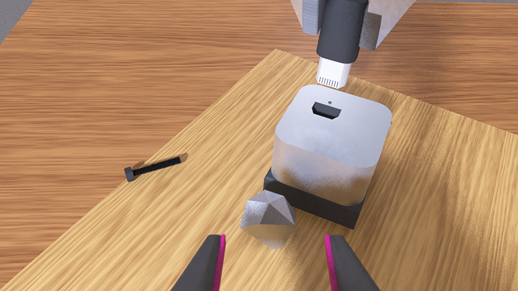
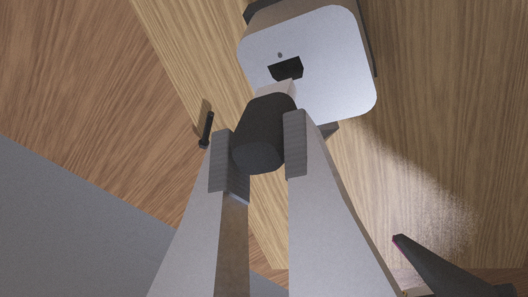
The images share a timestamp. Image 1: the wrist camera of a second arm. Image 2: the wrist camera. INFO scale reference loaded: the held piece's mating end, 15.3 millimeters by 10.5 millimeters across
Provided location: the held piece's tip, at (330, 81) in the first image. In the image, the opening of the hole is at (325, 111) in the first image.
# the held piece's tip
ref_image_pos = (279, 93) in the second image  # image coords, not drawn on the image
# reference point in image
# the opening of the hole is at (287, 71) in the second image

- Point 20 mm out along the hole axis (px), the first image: (332, 80)
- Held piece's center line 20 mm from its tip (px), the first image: (338, 45)
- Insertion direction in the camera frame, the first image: [-0.06, 0.71, 0.70]
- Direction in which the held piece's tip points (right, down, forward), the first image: [-0.10, 0.76, 0.64]
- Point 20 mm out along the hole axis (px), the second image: (281, 95)
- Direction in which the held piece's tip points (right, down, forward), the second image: [0.20, -0.60, 0.77]
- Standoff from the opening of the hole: 19 mm
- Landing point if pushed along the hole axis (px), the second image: (284, 70)
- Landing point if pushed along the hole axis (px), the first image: (324, 110)
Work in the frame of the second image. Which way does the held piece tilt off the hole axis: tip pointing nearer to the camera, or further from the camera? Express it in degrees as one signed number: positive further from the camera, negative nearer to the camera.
4
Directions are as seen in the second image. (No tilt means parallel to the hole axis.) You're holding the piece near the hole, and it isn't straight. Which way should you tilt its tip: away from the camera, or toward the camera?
toward
